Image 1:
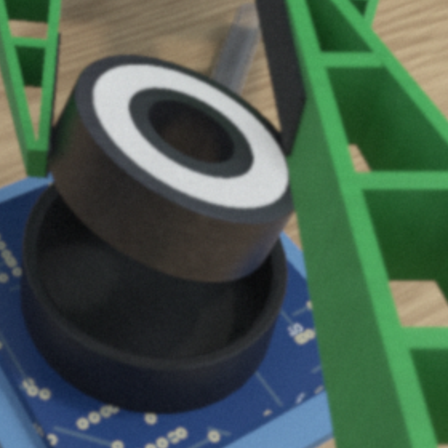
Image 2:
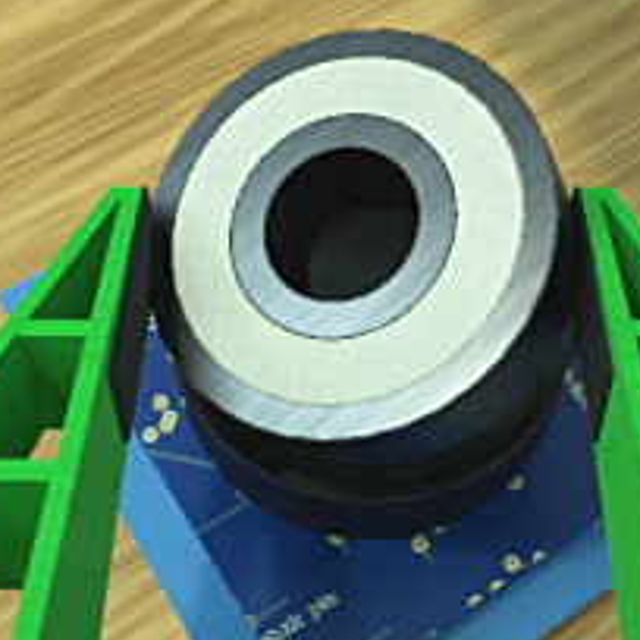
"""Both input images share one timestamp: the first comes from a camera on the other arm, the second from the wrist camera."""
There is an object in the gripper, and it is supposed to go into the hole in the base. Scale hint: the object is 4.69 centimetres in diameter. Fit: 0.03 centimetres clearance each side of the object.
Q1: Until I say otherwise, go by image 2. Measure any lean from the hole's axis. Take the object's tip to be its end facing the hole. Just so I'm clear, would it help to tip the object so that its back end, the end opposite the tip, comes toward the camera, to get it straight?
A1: No
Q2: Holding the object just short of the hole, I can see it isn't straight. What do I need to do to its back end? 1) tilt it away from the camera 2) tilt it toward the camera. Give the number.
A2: 1
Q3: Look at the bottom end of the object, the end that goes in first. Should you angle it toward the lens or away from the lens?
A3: toward
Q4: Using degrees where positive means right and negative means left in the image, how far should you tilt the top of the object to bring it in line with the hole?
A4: 18°
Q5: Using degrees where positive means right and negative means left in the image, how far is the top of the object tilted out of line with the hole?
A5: -18°
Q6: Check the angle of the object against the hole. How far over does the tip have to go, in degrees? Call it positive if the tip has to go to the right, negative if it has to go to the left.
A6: -18°
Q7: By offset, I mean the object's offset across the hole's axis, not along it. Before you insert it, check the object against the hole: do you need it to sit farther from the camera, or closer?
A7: Farther
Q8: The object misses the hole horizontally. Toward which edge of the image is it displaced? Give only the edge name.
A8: right
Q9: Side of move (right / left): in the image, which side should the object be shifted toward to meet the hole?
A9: Left
